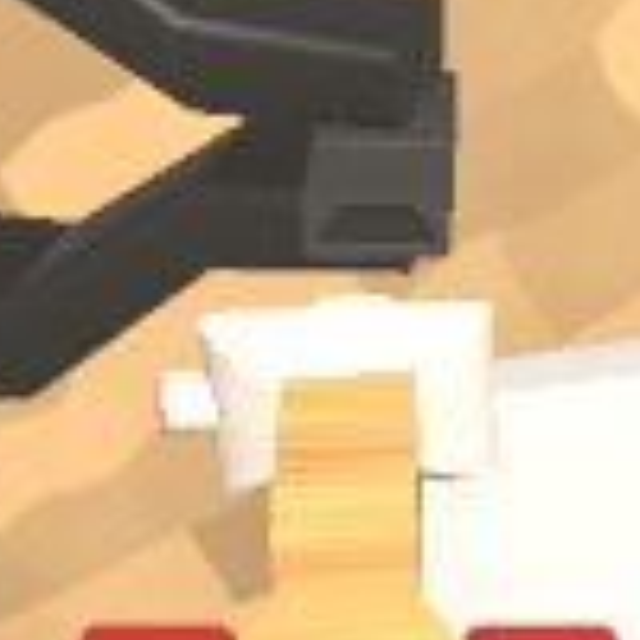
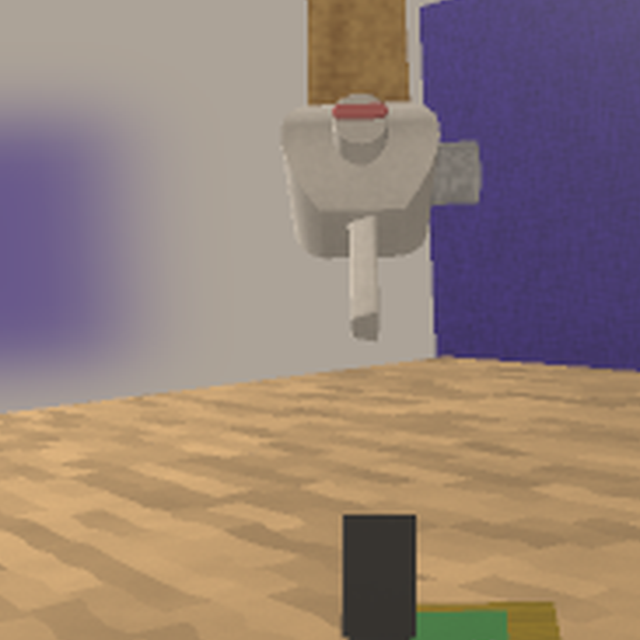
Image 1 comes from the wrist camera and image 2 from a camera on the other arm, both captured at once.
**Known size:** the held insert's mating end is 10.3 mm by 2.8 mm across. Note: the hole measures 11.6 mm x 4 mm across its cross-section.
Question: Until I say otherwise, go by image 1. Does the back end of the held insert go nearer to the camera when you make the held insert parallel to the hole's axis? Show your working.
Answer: If it were straight, the held insert would be seen about 29° from end-on
It's seen about 26° from end-on
Its back end leans 29 - 26 = 3° nearer to the camera, so its tip points further from the camera
Answer: no

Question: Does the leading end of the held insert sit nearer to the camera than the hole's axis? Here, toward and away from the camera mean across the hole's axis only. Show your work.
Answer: Image 1: tip at [353, 308], hole at [376, 226]
Image 2: tip at [365, 328], hole at [380, 522]
Let g be the gap along the axis, d the offset away from image 1's camera, and s the offset to the right in image 1
s ≈ -1.2 mm
In image 1 it looks 7.6 mm out along the axis: 0.44 g + 0.9 d + 0.01 s = 7.6
In image 2 it looks 19.7 mm out along the axis: 1.0 g + 0.02 d - 0.09 s = 19.7
Solving: g = 19.6 mm, d = -1.1 mm
Answer: yes

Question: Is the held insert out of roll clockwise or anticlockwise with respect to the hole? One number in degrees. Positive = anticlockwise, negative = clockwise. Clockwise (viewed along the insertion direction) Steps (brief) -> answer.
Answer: Across its tip, its midline runs from [300, 311] to [405, 306]
Matched to the hole, that would run from [300, 310] to [405, 307]
So it's rolled about 1° anticlockwise
Answer: 1

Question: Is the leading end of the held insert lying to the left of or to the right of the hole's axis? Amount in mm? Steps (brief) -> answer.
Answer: Tip at [353, 308], hole at [376, 226]
Gap along the axis ≈ 19.7 mm
Pushed straight in, it lands at [365, 212]
Its miss has a component of 12.8 px to the left
Scale that way ≈ 10.25 px/mm
Offset = 12.8 / 10.25 = 1.2 mm
Answer: 1.2 mm left
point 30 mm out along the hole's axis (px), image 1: [358, 381]
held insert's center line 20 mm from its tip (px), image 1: [351, 418]
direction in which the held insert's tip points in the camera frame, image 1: [-0.06, -0.58, 0.81]
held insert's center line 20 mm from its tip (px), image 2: [359, 150]
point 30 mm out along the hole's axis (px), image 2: [379, 235]
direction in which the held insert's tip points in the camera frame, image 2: [0.03, 0.96, -0.29]
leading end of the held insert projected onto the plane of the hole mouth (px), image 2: [364, 521]
